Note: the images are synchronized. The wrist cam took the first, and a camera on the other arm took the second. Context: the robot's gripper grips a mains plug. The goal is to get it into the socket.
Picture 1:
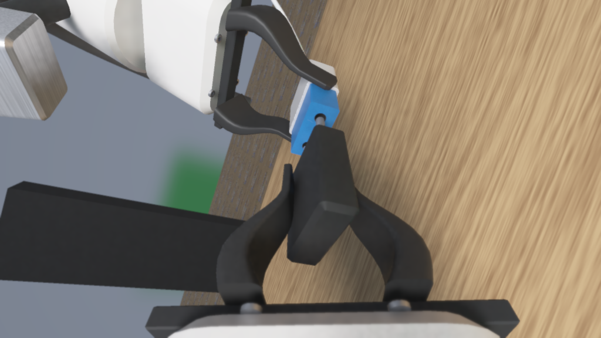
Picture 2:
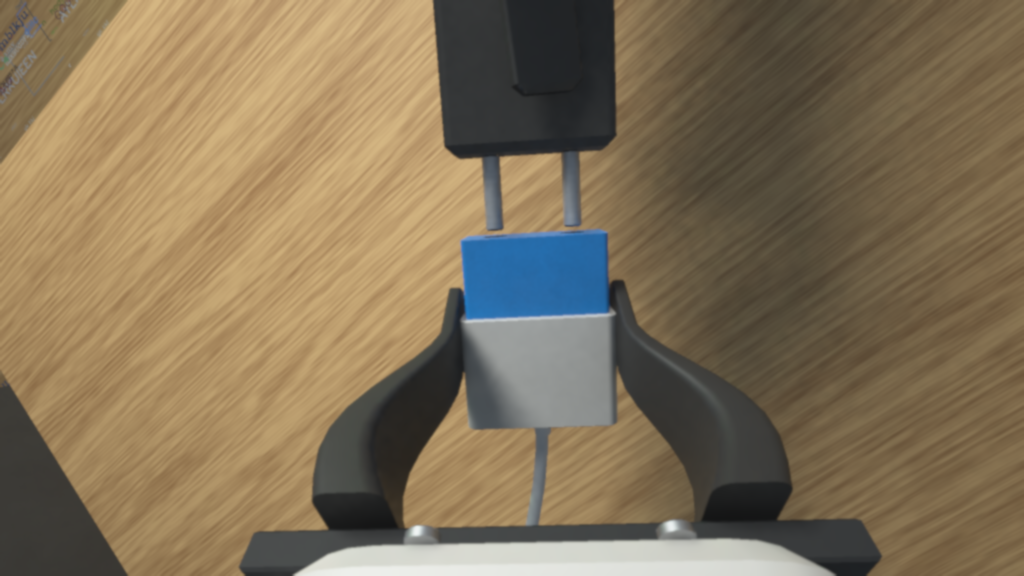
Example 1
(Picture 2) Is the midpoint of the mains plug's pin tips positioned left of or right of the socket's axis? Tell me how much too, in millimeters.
right, 0.1 mm
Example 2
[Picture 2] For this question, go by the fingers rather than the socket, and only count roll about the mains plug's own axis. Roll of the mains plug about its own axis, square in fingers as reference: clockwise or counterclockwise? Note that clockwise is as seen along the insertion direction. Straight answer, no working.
clockwise
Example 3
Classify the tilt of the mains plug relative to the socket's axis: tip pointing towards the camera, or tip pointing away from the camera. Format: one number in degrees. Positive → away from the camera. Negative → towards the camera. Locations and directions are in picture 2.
0
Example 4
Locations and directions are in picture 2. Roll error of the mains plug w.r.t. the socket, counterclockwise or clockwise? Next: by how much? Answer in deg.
0°
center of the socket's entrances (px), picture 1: (313, 132)
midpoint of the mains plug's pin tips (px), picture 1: (313, 134)
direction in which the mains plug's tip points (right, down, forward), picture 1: [0.00, -0.69, 0.72]
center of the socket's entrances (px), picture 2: (533, 234)
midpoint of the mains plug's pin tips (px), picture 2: (533, 228)
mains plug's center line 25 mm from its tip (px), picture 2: (528, 121)
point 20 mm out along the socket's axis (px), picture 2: (529, 150)
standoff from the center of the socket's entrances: 1.5 mm
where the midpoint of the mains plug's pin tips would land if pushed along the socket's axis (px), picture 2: (534, 234)
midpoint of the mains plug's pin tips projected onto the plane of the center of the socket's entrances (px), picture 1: (313, 132)
